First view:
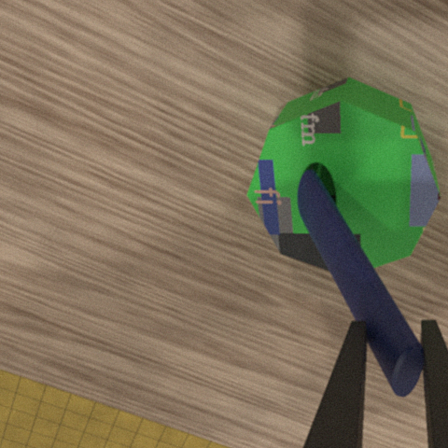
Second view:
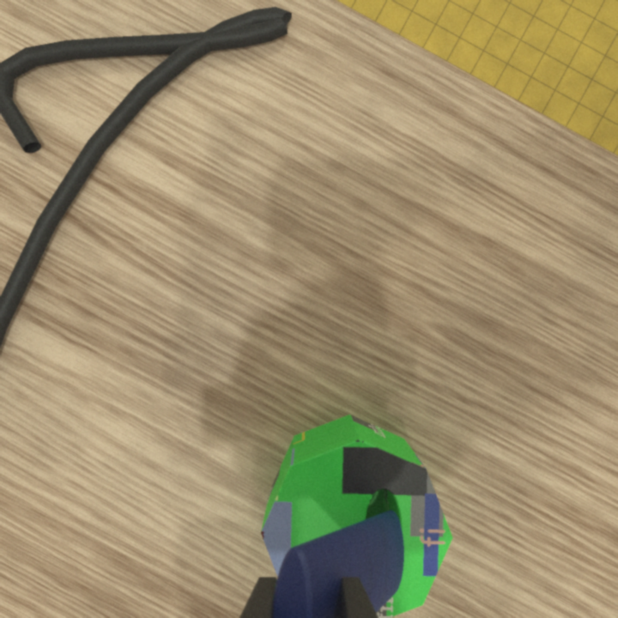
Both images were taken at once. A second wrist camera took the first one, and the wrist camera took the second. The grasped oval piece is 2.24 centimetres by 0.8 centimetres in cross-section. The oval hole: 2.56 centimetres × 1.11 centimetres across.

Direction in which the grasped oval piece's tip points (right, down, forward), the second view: [0.45, 0.30, 0.84]
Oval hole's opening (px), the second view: (382, 530)
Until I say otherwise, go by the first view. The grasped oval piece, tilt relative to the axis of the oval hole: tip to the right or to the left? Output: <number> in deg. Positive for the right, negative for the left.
-31
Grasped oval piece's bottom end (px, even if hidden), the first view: (309, 197)
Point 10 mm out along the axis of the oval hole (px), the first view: (314, 216)
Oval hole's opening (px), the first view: (318, 201)
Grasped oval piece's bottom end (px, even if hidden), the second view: (391, 551)
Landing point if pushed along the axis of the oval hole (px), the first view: (311, 191)
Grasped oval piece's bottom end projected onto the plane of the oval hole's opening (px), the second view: (388, 542)
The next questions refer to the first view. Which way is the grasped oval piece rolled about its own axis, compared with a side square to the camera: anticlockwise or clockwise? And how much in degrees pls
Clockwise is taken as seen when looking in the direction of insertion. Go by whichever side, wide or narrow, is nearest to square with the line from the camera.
Clockwise, 19°
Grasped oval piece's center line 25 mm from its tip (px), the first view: (342, 256)
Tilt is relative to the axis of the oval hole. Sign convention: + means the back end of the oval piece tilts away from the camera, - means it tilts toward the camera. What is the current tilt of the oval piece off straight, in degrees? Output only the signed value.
+9
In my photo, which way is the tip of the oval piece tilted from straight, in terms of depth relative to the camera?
Toward the camera
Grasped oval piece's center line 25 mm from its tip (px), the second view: (363, 570)
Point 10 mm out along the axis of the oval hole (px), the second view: (388, 549)
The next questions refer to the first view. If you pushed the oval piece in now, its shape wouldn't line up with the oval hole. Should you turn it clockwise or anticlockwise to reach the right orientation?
Turn it clockwise.
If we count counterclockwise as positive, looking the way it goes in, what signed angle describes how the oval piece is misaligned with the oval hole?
2°
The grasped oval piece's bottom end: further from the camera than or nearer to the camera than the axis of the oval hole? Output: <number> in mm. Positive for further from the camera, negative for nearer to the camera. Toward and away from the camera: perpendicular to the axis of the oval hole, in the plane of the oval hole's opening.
-2.8
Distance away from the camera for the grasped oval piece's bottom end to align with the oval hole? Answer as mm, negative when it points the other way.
2.8
